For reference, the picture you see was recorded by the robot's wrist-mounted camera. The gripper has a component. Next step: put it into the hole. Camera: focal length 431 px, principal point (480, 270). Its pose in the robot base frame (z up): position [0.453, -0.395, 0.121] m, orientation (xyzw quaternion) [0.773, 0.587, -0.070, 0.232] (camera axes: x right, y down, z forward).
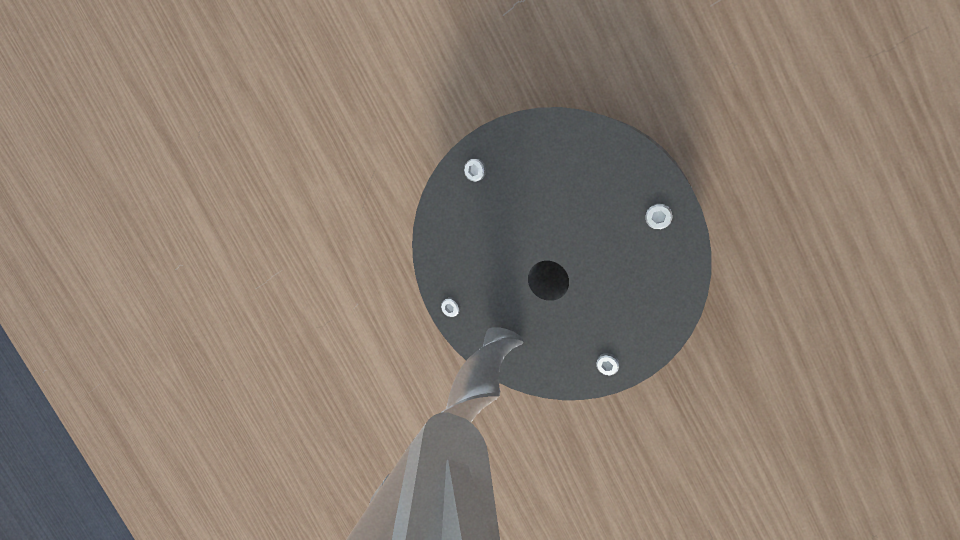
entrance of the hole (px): (548, 280)
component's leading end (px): (504, 336)
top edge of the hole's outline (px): (549, 260)
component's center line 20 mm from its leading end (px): (482, 376)
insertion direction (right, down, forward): [0.38, -0.28, 0.88]
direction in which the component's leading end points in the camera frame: [0.29, -0.28, 0.91]
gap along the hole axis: 0.0018 m
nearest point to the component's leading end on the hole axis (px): (546, 283)
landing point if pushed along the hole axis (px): (507, 333)

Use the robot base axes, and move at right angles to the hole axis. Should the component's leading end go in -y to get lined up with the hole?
no

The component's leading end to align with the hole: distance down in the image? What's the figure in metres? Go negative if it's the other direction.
-0.0157

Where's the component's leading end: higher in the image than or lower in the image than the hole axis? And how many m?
0.0157 m lower

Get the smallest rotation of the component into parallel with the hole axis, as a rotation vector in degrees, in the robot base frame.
[5, -2, 0]

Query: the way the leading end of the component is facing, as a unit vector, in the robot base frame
[-0.03, -0.09, -1.00]

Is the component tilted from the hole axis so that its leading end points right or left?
left
